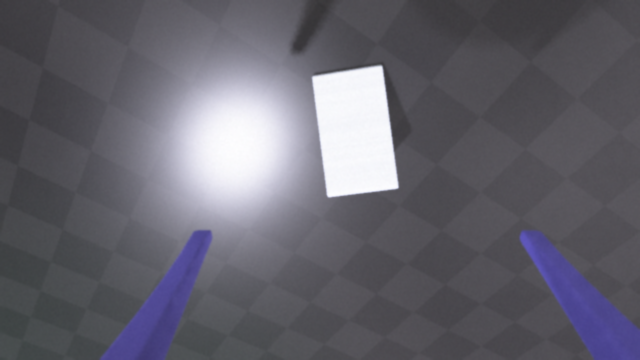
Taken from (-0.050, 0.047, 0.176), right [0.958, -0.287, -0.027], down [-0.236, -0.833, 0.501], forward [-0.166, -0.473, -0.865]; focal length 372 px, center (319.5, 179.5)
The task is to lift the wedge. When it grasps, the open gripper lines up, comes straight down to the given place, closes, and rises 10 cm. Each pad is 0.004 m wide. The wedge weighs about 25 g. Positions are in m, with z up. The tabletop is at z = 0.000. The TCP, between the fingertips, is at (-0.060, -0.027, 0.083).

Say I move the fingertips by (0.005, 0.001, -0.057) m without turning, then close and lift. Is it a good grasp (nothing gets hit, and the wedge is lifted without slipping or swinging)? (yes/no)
no

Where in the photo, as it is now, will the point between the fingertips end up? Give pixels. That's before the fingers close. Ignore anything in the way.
(364, 149)
